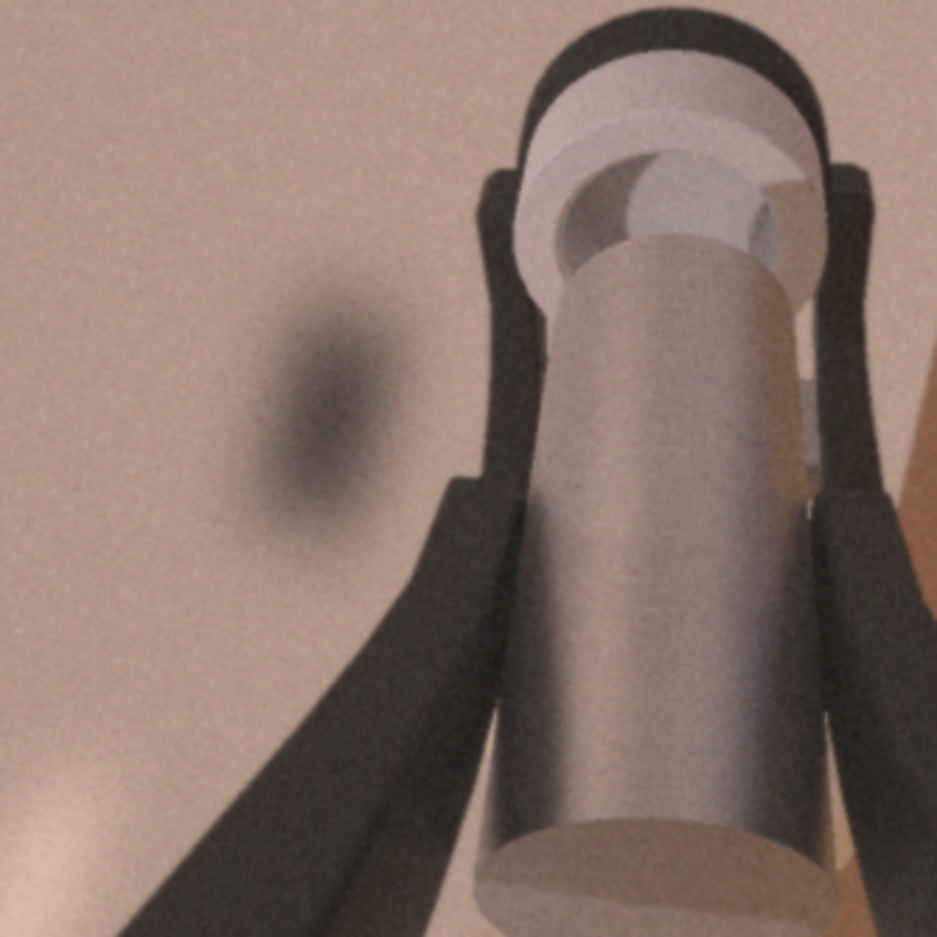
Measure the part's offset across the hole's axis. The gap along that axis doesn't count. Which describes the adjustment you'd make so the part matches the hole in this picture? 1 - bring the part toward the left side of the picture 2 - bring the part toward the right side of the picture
1

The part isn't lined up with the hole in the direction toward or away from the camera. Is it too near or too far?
Too near
